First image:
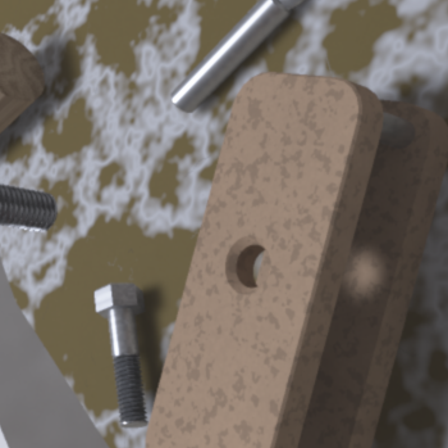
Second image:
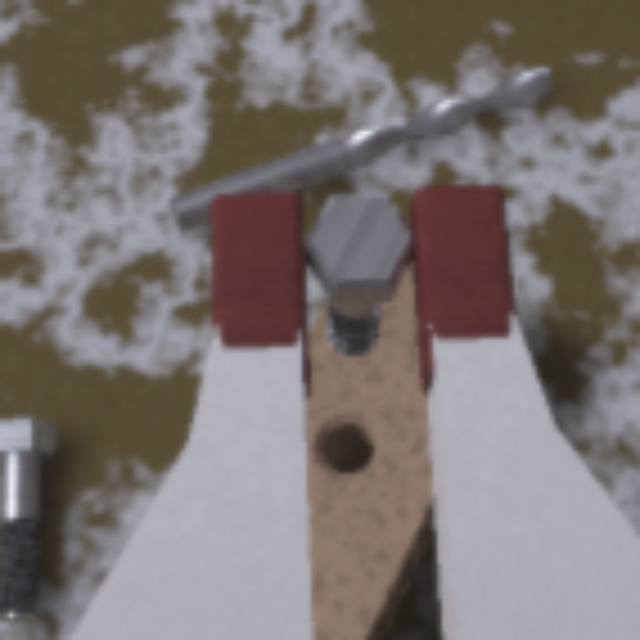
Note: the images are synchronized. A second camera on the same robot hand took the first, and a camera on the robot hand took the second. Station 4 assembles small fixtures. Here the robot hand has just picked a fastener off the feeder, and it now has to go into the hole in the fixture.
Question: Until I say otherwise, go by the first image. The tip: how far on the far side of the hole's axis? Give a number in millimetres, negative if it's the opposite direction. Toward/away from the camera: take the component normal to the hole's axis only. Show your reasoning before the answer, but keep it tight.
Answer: The first image: tip at [45, 212], hole at [247, 264]
The second image: tip at [352, 333], hole at [348, 446]
Let g be the gap along the axis, d the offset away from the first image's camera, and s the offset downward in the first image
s ≈ -0.9 mm
In the first image it looks 28.8 mm out along the axis: 0.69 g + 0.73 d = 28.8
In the second image it looks 2.2 mm across the axis (right is positive): -0.86 d - 0.51 s = 2.2
Solving: g = 43.9 mm, d = -2.0 mm
Answer: -2.0

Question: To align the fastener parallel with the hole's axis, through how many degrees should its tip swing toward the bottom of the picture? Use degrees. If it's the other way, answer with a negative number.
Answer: 2

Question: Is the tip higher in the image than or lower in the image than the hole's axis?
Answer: higher
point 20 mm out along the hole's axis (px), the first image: [158, 244]
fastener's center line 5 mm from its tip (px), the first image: [18, 207]
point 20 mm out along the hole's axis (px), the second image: [342, 401]
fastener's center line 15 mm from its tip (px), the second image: [356, 290]
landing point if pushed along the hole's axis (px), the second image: [363, 445]
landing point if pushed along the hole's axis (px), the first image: [257, 261]

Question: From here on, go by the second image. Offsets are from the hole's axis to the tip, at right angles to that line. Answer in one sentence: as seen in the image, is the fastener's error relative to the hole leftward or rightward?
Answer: Its error is rightward.
